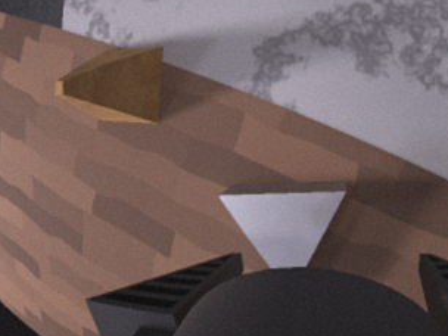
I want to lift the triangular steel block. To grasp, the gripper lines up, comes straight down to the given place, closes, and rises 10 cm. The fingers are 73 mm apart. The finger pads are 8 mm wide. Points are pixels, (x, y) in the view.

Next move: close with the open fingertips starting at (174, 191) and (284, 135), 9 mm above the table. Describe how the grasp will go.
The fingers miss it, and close on air.
